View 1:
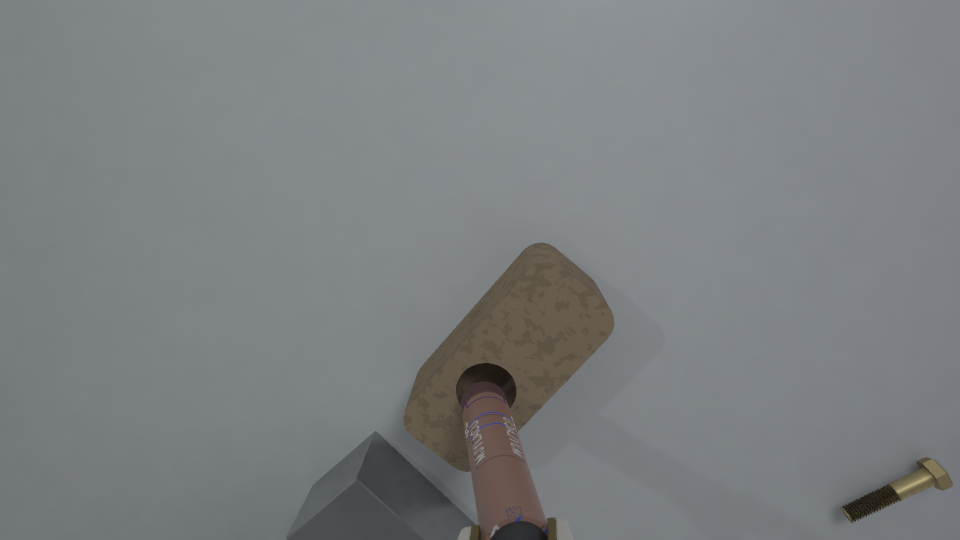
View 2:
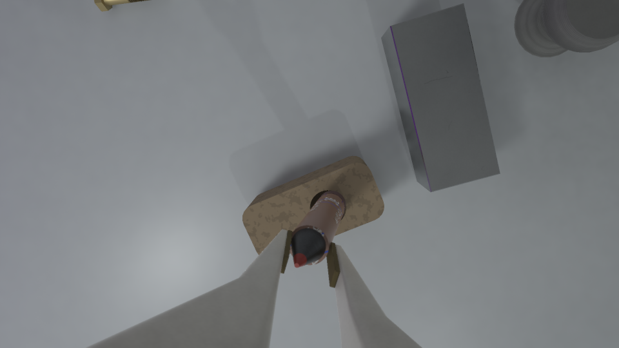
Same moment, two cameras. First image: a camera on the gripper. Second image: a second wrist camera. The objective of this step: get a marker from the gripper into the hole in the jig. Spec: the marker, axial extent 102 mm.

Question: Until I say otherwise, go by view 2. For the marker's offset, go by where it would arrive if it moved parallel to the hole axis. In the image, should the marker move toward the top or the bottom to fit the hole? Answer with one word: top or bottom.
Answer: bottom
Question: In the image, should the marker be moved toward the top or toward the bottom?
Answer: Bottom
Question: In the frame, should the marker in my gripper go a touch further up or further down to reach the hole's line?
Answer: down
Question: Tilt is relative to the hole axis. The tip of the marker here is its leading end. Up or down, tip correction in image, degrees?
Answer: Up 2°
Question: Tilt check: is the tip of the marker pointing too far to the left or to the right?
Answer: right
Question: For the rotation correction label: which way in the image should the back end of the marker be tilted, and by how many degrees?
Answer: Right, 8°
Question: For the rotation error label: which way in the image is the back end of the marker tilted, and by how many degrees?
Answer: Left, 8°
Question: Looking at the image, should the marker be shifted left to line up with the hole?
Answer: Yes
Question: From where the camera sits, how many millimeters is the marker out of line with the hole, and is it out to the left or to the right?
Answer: 2.6 mm, to the right
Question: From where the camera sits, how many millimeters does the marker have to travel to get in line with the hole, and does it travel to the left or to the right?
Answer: 2.6 mm, to the left
